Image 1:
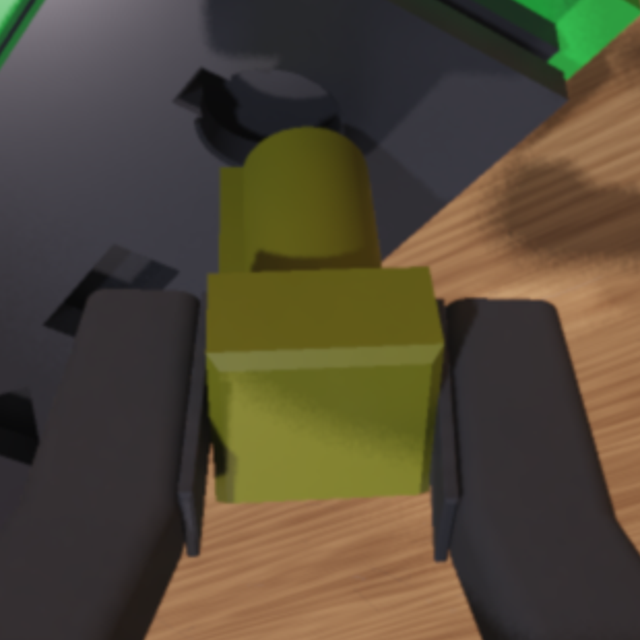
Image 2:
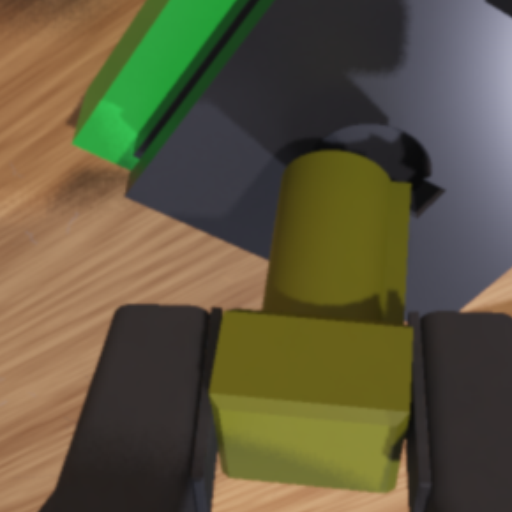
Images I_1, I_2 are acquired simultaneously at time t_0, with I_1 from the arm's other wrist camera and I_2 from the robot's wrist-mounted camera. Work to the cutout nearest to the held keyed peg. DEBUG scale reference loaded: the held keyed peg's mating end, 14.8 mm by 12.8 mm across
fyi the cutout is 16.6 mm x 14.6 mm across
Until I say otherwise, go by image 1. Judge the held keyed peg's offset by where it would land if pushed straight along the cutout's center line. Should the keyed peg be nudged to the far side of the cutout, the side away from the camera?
No
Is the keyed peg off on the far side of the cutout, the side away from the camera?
Yes
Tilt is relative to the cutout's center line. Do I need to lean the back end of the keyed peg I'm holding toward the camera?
No.
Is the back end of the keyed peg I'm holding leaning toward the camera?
Yes.
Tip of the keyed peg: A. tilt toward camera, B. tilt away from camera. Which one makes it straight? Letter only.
A
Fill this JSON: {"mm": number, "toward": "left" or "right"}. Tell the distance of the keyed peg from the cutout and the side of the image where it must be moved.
{"mm": 3.9, "toward": "left"}
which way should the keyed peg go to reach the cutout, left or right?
left
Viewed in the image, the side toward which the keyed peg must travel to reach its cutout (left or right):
Left
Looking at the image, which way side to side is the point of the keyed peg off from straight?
Left
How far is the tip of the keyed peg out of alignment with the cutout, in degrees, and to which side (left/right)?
5 degrees, left
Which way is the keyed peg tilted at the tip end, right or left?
Left
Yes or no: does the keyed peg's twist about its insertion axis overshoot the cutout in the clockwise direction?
No
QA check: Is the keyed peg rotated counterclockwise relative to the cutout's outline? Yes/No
Yes
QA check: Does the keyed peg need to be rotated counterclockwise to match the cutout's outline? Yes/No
No
